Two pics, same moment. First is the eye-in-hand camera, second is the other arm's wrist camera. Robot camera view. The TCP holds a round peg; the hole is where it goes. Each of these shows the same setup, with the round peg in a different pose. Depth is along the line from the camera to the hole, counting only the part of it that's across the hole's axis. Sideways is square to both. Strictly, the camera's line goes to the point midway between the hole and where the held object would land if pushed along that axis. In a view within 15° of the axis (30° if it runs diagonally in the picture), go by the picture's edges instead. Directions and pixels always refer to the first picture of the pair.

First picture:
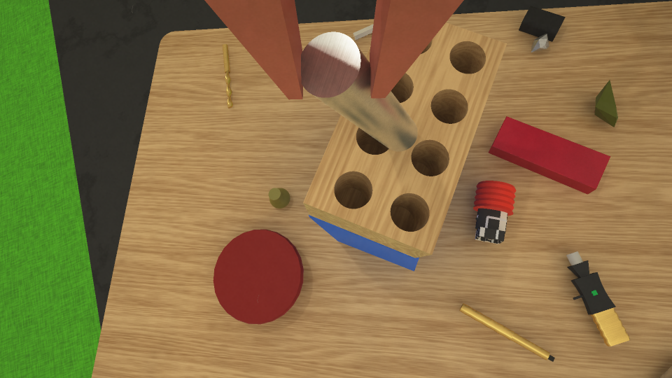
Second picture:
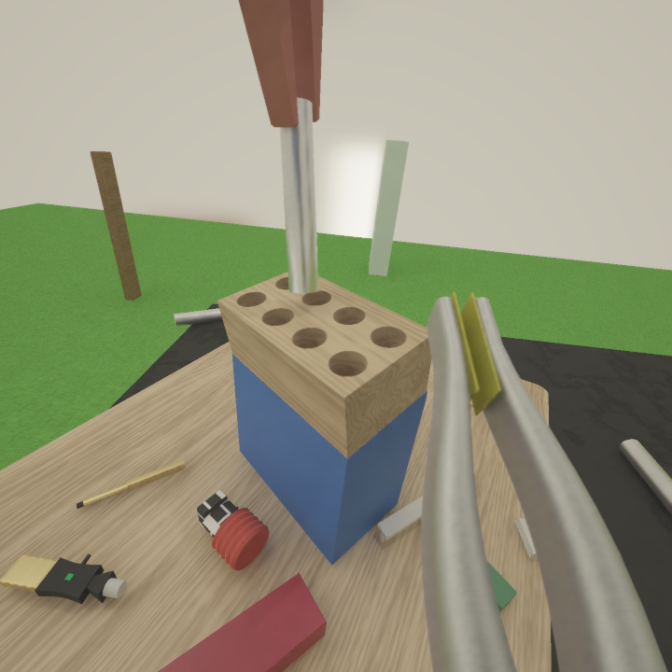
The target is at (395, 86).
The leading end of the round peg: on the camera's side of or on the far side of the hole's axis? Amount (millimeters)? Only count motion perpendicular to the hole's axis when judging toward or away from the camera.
31 mm to the camera's side

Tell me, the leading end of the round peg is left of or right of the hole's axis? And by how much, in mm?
11 mm right

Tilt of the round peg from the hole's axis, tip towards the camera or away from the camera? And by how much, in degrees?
14 degrees away

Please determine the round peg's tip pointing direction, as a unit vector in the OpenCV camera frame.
[0.34, 0.07, 0.94]

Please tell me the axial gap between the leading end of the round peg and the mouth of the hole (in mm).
12

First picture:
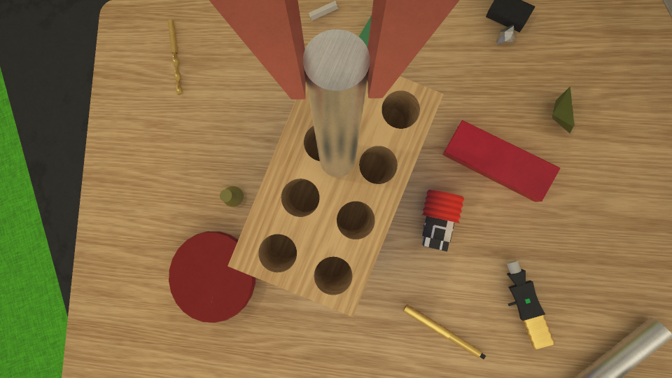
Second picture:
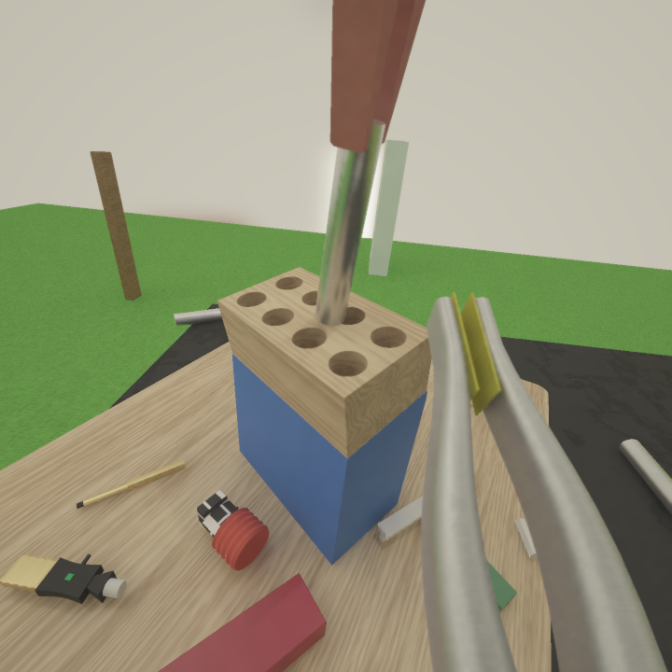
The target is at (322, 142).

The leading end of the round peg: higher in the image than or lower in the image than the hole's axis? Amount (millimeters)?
10 mm lower

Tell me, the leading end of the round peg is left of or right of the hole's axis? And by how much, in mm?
8 mm right

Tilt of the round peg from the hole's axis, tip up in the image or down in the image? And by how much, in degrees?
12 degrees down

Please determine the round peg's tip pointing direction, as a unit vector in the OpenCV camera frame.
[0.02, 0.21, 0.98]

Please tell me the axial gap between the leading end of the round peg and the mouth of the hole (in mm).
2

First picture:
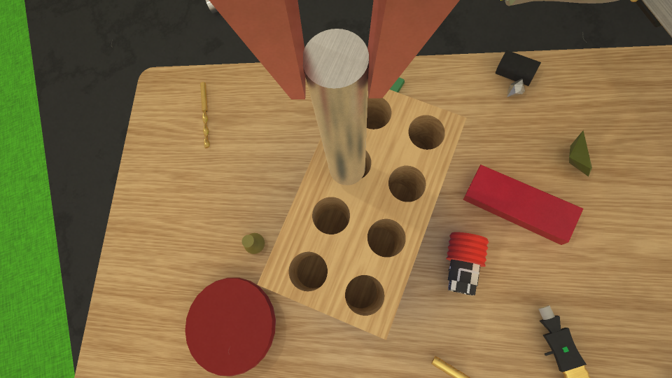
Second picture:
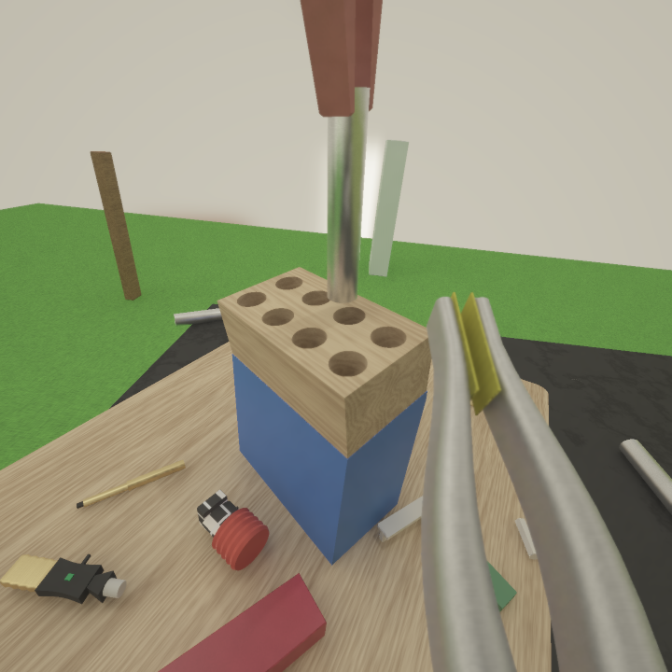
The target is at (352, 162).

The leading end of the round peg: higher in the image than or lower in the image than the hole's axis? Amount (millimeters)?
6 mm lower

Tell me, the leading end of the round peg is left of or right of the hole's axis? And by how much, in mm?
4 mm left

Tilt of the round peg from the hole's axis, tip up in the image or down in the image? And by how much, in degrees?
3 degrees down

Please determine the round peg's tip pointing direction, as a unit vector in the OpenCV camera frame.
[0.07, 0.25, 0.96]

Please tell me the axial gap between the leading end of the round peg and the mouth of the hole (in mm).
12

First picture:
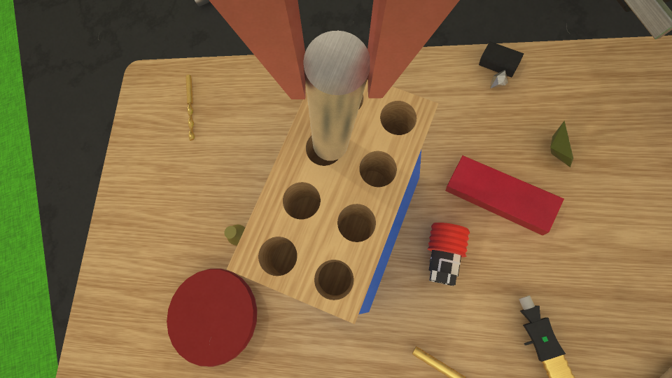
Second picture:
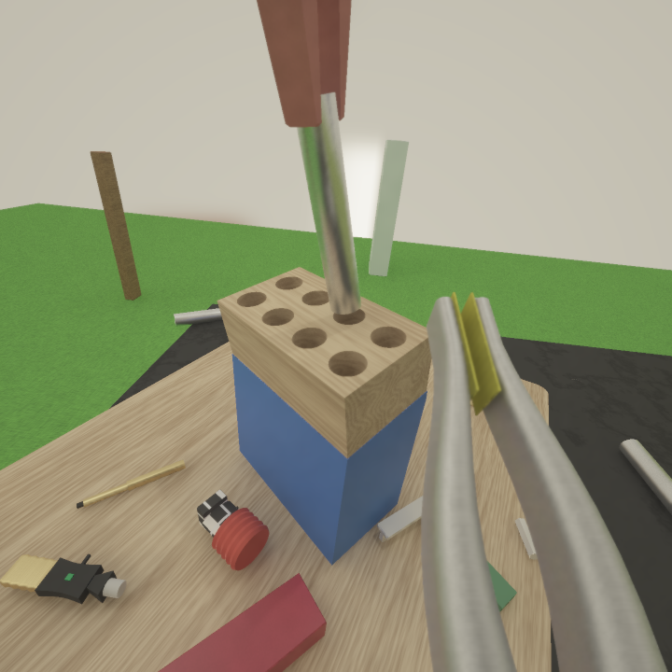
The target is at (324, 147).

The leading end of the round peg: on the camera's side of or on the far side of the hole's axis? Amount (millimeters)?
1 mm to the camera's side

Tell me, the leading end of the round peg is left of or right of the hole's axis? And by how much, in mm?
4 mm right

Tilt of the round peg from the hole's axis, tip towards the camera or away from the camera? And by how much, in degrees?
6 degrees away

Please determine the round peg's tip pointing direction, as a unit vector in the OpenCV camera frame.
[-0.02, 0.11, 0.99]

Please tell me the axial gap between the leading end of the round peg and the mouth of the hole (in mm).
10

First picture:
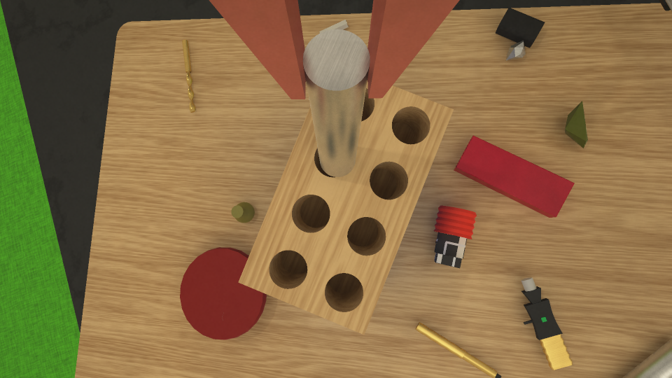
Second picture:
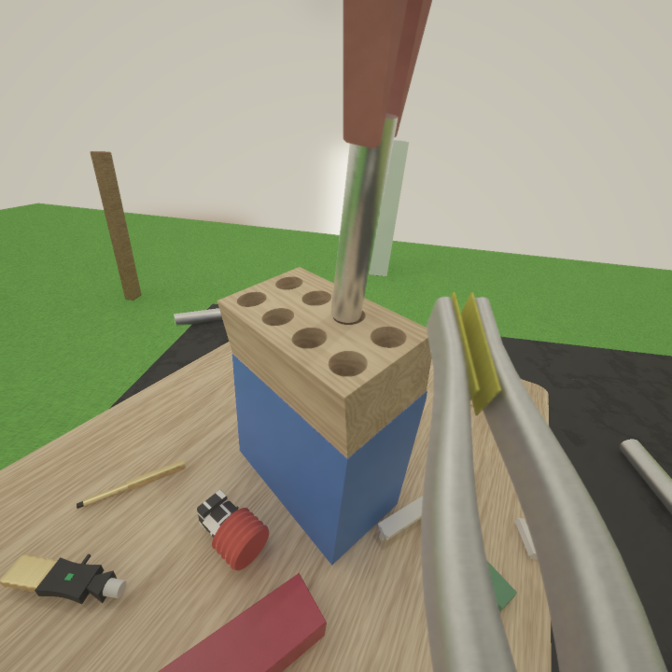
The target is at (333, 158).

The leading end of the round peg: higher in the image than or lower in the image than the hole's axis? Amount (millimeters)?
1 mm lower

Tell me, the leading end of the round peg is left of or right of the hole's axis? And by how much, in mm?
2 mm right

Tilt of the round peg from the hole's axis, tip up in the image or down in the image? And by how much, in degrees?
10 degrees down

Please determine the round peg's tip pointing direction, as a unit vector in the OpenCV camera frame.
[0.02, 0.21, 0.98]

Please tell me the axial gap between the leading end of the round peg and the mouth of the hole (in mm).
3
